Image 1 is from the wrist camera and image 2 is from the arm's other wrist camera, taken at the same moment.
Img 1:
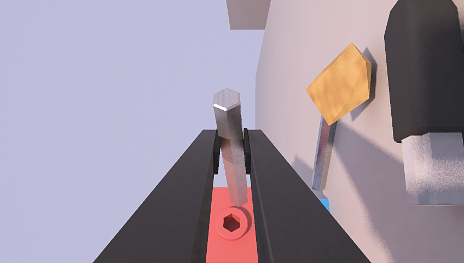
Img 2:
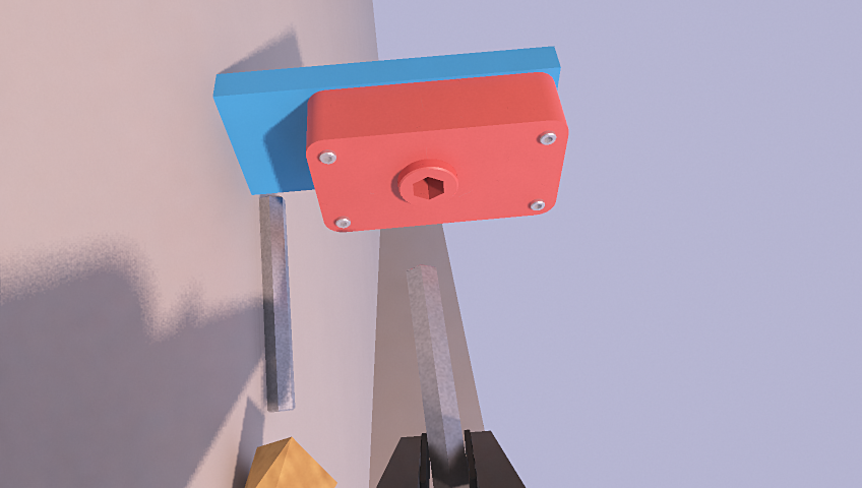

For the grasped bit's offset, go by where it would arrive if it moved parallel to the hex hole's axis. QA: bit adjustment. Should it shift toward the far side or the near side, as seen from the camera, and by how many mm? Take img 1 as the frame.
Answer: Near side, 3.3 mm
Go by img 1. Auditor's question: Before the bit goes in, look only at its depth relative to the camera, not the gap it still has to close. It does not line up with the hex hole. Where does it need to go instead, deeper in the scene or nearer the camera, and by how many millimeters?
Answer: Nearer the camera, 3.3 mm
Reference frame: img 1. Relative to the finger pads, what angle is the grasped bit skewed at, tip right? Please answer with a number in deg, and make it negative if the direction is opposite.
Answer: +4.0
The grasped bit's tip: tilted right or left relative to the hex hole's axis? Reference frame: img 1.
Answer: Right
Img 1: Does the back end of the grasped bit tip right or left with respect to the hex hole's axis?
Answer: Left
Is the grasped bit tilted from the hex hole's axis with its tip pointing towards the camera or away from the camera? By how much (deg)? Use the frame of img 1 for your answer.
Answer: Towards, 4.1°
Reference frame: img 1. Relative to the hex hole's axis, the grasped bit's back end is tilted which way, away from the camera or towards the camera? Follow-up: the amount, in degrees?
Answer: Away, 4.1°
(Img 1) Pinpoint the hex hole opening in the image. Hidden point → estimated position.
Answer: (231,222)
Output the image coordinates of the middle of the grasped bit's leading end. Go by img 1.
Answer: (239,198)
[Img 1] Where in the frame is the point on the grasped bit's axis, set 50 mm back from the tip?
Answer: (230,133)
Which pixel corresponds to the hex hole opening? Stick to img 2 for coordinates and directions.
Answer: (428,188)
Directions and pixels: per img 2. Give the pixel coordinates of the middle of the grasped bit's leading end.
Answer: (421,272)
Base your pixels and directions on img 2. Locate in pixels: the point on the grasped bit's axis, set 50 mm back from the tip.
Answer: (450,477)
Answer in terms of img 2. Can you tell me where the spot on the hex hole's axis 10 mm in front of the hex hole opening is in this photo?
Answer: (431,217)
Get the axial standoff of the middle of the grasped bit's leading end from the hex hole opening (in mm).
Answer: 24.0 mm
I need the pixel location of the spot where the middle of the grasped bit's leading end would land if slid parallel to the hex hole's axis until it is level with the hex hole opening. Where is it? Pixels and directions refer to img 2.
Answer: (414,198)
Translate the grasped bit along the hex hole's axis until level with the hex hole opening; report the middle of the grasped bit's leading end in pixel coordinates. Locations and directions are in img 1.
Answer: (239,215)
